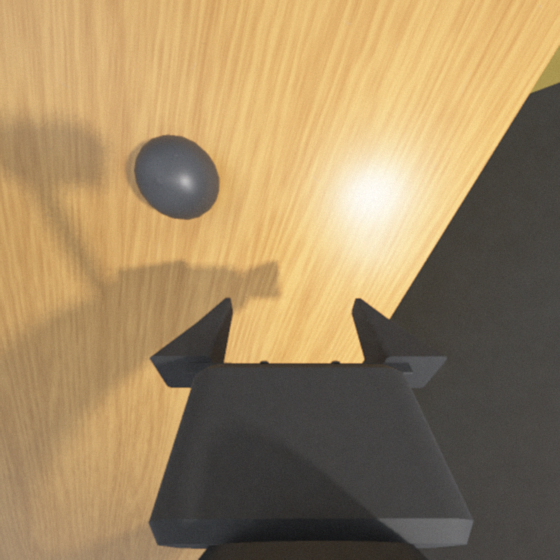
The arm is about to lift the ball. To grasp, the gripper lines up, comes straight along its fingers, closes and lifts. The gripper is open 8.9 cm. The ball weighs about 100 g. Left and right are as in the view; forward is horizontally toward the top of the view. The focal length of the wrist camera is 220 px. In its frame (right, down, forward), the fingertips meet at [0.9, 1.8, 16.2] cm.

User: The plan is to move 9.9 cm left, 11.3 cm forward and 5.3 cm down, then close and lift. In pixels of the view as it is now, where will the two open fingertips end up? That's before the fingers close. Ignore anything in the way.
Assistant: [101, 139] and [220, 139]

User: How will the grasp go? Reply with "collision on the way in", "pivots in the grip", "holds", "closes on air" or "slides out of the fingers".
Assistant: slides out of the fingers

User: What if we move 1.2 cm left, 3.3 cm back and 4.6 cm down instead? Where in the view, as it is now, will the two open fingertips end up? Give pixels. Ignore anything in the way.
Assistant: [231, 310] and [322, 311]

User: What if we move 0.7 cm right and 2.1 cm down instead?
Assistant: [245, 292] and [353, 292]

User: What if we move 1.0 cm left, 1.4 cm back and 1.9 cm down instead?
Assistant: [226, 307] and [331, 308]

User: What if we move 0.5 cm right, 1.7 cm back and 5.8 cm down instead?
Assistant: [250, 291] and [338, 291]
